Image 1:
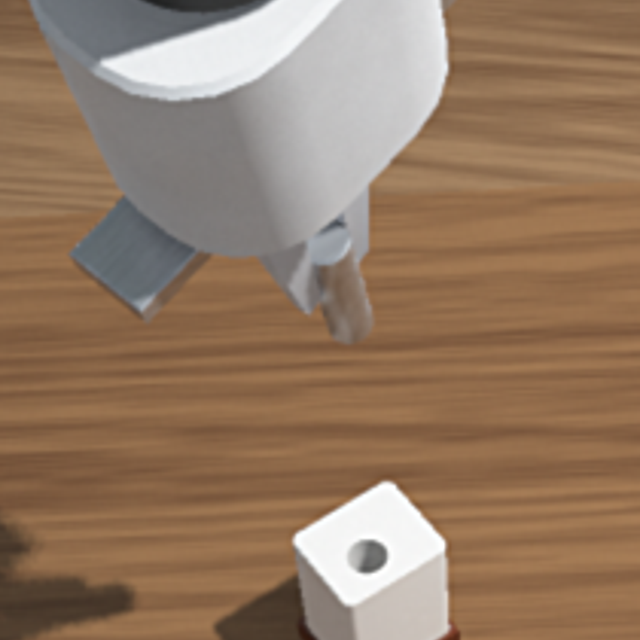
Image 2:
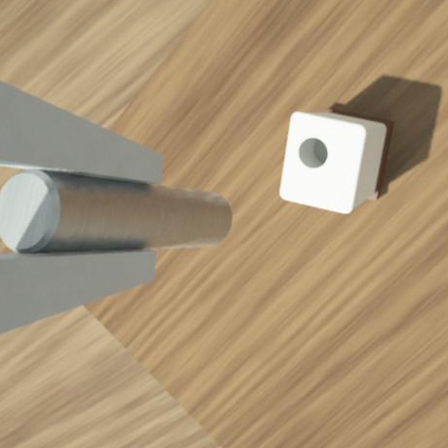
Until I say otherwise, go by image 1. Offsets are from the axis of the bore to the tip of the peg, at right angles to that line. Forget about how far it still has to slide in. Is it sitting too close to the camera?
No
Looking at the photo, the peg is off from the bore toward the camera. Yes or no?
No
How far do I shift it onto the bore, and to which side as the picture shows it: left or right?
2 mm to the left
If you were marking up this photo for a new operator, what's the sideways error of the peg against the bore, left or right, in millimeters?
Right, 2 mm
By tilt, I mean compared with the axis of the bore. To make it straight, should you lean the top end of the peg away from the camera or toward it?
away
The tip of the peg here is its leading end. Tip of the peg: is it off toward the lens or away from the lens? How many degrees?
Away from the lens, 14°
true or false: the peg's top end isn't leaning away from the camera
true
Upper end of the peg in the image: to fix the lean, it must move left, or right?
right
